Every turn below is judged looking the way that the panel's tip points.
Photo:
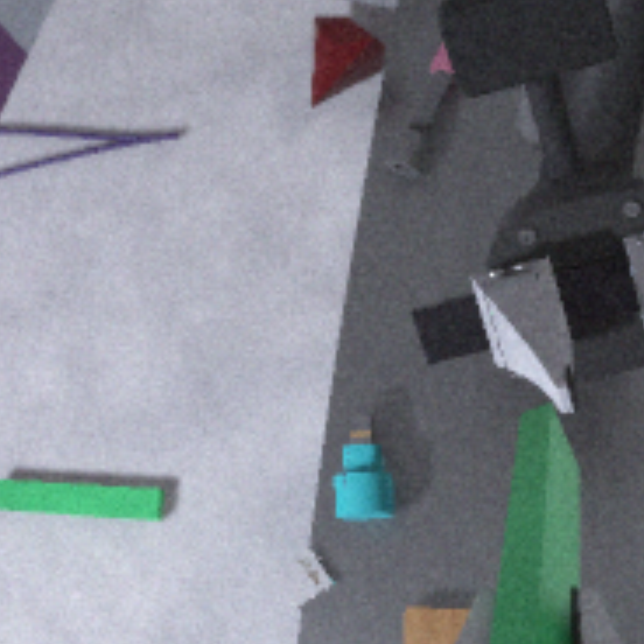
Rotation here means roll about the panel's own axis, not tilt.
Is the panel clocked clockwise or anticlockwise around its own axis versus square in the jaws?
anticlockwise
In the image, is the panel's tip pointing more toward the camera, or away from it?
away
